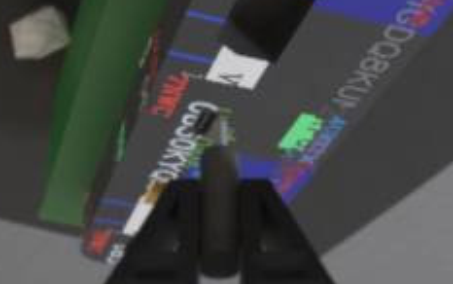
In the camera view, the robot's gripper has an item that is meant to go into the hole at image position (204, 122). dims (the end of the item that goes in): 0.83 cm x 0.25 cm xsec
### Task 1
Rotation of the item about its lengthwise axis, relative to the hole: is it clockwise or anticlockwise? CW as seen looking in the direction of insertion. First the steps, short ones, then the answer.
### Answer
Across its tip, its midline runs from (212, 131) to (226, 131)
Matched to the hole, that would run from (213, 129) to (226, 132)
So it's rolled about 19° anticlockwise
Answer: Anticlockwise
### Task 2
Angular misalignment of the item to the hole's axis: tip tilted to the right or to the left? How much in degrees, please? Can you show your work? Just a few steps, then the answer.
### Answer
Tip at (219, 131)
20 mm back along its center line: (219, 227)
If it were straight, that would be at (219, 227)
The difference has a component of 0.0 px to the left
At about 5.81 px/mm, that's 0.0 / 5.81 = 0.0 mm
Its tail end leans asin(0.0 / 20) = 0° that way
Answer: 0 degrees
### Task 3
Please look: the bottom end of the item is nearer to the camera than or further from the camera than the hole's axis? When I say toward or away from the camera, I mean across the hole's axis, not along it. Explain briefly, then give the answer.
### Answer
Tip at (219, 131), hole at (204, 122)
Gap along the axis ≈ 10.4 mm
Pushed straight in, it lands at (219, 86)
Its miss has a component of 36.8 px nearer to the camera
Scale that way ≈ 2.88 px/mm
Offset = 36.8 / 2.88 = 12.8 mm
Answer: Nearer
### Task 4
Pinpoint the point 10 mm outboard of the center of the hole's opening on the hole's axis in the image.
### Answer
(203, 164)
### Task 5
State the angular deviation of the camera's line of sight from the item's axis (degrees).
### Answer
57 degrees
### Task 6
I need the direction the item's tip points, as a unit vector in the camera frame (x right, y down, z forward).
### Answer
[0.00, -0.78, 0.63]
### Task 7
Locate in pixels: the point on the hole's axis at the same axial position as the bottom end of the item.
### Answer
(203, 166)
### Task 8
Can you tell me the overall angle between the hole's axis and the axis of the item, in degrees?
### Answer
0 degrees
